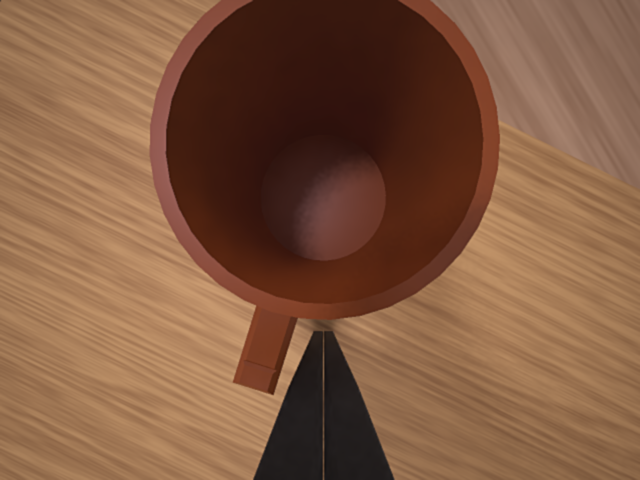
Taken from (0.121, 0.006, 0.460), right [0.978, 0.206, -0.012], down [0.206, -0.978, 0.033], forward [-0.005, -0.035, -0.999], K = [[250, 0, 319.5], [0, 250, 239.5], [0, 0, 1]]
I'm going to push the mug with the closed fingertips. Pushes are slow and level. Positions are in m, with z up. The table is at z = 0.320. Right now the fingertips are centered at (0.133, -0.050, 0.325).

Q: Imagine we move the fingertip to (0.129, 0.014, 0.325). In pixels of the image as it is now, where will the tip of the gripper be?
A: (341, 221)

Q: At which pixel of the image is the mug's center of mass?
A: (318, 201)

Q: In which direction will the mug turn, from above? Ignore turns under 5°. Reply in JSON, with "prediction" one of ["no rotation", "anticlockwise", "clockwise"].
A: {"prediction": "anticlockwise"}

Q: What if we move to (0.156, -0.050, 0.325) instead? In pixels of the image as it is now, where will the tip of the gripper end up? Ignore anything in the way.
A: (364, 344)

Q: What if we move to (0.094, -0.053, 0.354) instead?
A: (235, 352)

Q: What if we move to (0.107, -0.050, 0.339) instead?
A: (272, 337)

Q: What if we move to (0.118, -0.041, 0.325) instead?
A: (299, 315)

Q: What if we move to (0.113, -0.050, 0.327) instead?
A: (287, 329)

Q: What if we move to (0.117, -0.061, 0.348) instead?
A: (283, 374)
